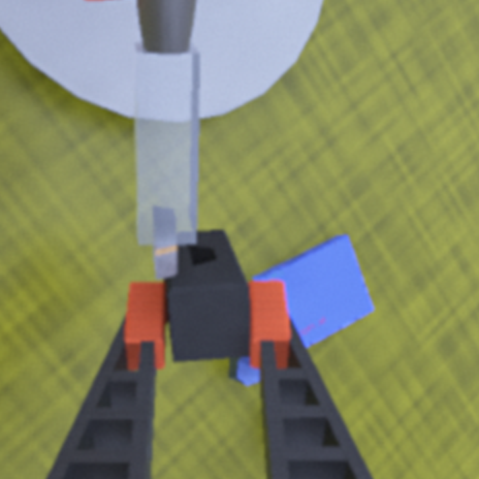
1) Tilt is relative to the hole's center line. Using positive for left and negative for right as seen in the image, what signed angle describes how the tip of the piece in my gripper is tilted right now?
4°
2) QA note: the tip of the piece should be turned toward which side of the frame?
Right
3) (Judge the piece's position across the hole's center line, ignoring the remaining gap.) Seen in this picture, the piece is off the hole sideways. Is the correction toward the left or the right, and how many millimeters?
Toward the right, 8.1 mm
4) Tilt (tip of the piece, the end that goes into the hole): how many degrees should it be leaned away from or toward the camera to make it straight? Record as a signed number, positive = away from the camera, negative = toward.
-3°
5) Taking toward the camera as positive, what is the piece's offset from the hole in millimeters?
17.6 mm
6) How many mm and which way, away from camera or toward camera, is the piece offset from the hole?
17.6 mm toward the camera.
